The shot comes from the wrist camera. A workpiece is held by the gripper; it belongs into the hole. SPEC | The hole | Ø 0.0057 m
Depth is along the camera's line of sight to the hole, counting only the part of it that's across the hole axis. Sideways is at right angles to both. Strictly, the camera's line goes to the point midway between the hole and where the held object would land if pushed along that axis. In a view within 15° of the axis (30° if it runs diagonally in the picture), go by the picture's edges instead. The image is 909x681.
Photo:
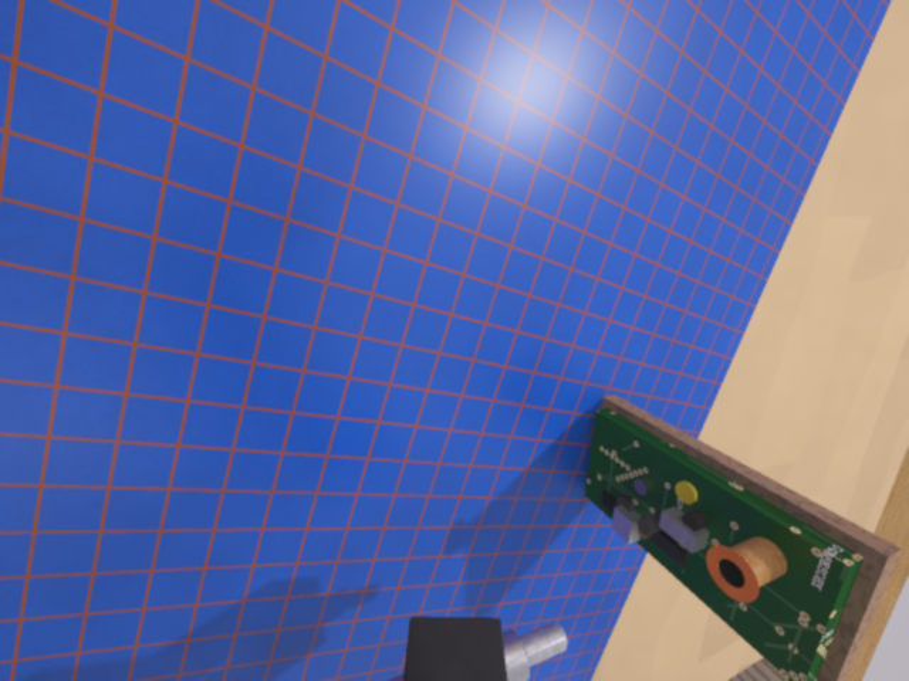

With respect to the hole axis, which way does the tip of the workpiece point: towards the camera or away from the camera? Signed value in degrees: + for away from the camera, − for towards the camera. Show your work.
Tip at [562, 634]
10 mm back along its center line: [522, 651]
If it were straight, that would be at [523, 652]
The difference has a component of 0.9 px away from the camera
At about 1.7 px/mm, that's 0.9 / 1.7 = 0.5 mm
Its tail end leans asin(0.5 / 10) = 3° that way, so its tip points towards the camera
Answer: -3
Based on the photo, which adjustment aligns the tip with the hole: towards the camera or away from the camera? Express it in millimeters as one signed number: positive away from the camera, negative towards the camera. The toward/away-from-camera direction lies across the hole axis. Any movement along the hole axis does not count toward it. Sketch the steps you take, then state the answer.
Tip at [562, 634], hole at [731, 573]
Gap along the axis ≈ 33.0 mm
Pushed straight in, it lands at [668, 585]
Its miss has a component of 59.4 px away from the camera
Scale that way ≈ 2.9 px/mm
Offset = 59.4 / 2.9 = 20.5 mm
Answer: -20.5
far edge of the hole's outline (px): [722, 577]
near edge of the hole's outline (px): [740, 569]
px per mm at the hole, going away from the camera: 3.4
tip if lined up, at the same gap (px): [612, 630]
